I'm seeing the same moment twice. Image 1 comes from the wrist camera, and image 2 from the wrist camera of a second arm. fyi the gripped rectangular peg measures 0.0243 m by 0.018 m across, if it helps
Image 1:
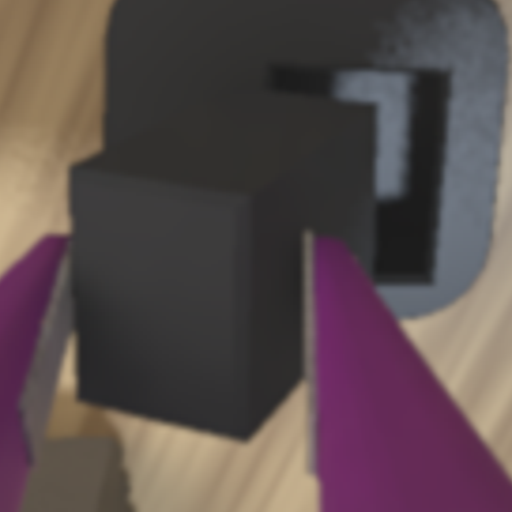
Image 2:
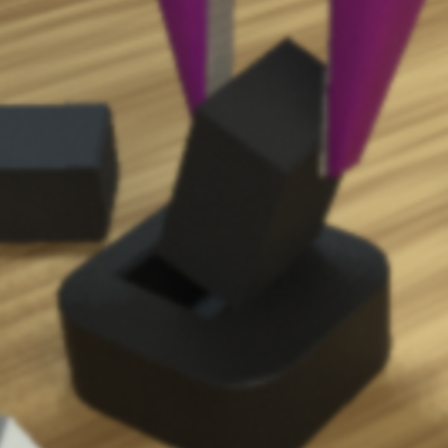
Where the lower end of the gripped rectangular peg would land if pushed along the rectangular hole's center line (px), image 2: (240, 264)
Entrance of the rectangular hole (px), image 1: (352, 178)
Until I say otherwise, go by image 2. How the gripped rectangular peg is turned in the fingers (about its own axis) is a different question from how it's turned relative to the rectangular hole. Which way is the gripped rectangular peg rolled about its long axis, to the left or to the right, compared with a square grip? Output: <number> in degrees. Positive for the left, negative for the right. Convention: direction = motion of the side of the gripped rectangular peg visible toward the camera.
1
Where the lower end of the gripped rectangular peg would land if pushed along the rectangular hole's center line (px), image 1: (304, 181)
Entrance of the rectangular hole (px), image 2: (212, 255)
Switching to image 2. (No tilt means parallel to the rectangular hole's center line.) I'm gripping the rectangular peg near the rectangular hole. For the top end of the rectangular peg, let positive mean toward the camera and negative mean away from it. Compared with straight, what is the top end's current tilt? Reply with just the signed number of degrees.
17
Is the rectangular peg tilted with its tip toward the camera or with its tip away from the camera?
It's tilted 17° with its tip away from the camera.
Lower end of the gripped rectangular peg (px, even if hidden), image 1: (305, 192)
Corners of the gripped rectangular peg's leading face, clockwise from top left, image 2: (162, 256), (240, 188), (310, 239), (236, 310)
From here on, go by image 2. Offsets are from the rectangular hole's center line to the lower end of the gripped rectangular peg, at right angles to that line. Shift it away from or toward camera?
Away
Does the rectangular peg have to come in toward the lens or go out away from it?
out
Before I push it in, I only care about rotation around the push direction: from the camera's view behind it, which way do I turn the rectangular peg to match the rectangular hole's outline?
Clockwise
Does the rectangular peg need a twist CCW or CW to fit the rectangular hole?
It needs a 2° twist CW.
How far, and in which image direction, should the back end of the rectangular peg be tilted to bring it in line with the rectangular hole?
14° to the left
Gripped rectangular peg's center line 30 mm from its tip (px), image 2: (276, 135)
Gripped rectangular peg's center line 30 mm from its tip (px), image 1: (194, 278)
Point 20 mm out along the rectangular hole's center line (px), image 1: (363, 244)
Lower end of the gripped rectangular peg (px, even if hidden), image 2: (238, 247)
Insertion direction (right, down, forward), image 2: [-0.04, 0.80, 0.60]
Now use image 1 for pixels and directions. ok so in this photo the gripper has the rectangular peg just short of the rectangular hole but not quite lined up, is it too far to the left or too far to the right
too far to the left
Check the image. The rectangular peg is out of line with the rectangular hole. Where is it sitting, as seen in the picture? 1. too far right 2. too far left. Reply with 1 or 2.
2
